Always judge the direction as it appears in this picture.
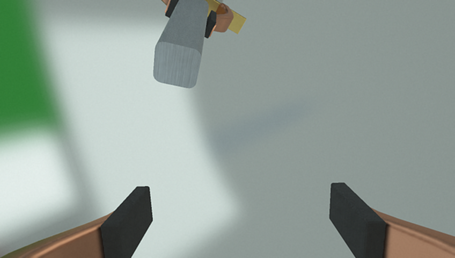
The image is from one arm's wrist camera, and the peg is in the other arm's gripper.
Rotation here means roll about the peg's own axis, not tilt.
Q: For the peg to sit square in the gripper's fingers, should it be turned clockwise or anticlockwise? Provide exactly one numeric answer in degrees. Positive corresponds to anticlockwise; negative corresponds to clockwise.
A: -15
